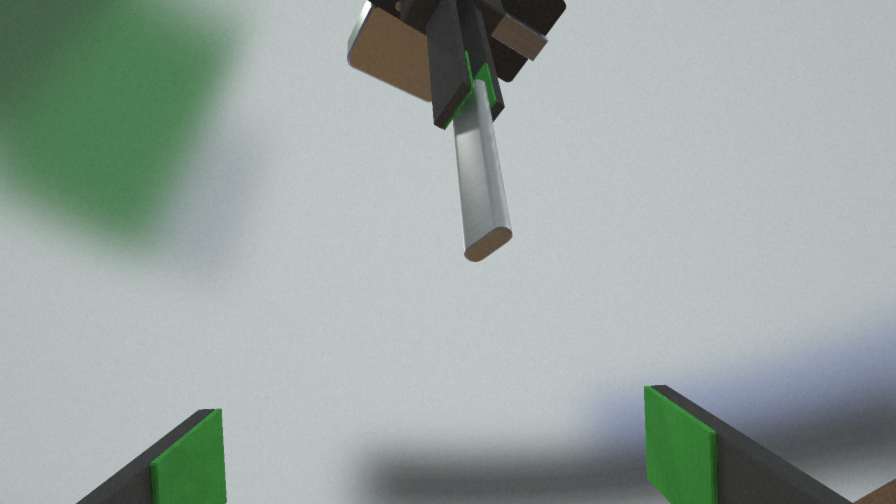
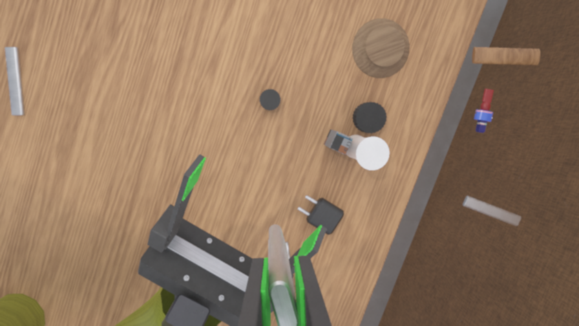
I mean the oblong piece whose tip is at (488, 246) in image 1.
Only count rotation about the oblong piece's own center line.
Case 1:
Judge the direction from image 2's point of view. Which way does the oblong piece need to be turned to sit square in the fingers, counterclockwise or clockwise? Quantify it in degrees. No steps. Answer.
Clockwise, 13.6°
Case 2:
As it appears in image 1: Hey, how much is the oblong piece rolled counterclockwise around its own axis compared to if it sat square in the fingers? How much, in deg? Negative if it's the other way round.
-13.6
